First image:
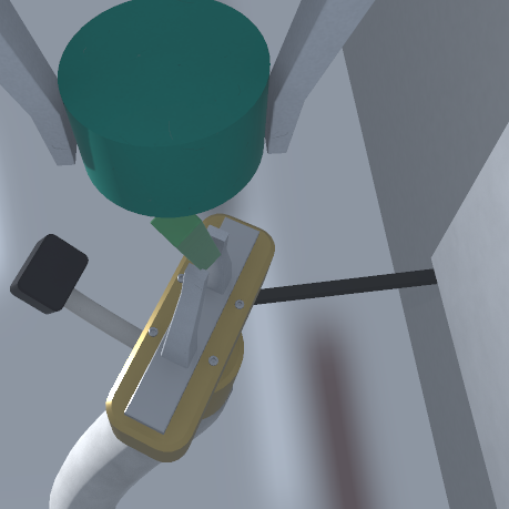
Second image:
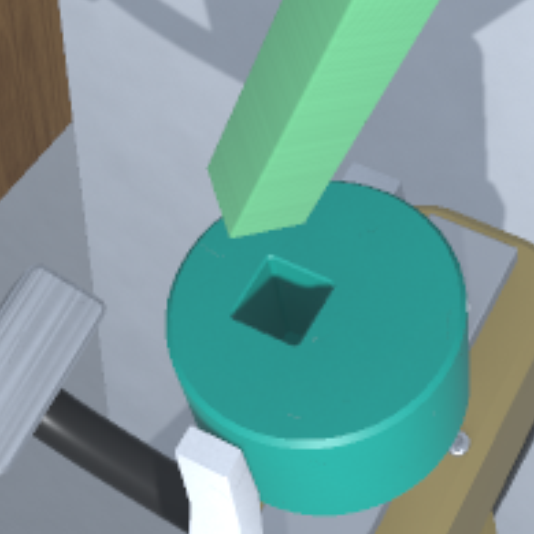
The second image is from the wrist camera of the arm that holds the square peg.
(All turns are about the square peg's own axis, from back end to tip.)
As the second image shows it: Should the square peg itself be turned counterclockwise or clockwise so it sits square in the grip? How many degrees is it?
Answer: 20° clockwise

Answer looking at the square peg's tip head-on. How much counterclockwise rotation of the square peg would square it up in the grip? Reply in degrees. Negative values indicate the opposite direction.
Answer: 20

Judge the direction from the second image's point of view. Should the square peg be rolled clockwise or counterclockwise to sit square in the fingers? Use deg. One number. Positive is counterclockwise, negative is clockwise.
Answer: -20
